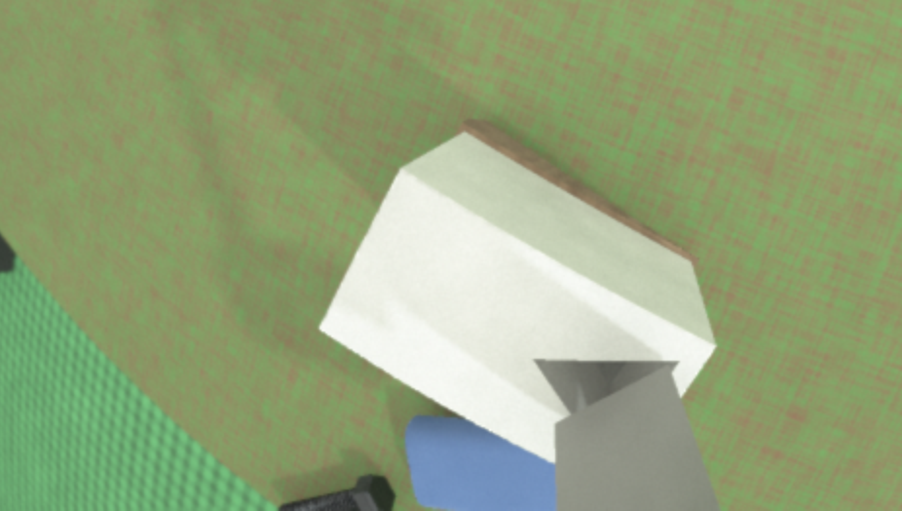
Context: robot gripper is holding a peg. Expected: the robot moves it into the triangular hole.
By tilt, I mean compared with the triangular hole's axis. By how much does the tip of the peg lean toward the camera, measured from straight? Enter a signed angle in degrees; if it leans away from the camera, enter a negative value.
2°
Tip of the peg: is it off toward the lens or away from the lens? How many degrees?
Toward the lens, 2°
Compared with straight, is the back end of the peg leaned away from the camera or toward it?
Away from the camera
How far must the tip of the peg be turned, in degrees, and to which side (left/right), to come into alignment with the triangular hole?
6 degrees, right
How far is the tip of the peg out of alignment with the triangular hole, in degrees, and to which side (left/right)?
6 degrees, left
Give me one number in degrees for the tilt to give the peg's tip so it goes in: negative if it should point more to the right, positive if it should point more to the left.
-6°
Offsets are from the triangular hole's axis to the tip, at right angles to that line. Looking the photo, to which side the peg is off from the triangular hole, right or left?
Right
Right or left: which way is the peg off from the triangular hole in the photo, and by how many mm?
Right, 5.3 mm
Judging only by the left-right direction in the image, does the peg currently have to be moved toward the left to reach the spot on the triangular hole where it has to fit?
Yes
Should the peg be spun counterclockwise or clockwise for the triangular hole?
Clockwise
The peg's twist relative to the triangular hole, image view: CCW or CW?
CCW
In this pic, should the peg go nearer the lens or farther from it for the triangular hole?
Nearer
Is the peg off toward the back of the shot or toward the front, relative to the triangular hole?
Toward the back
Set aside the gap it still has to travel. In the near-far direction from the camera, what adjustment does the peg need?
Move it nearer the camera.
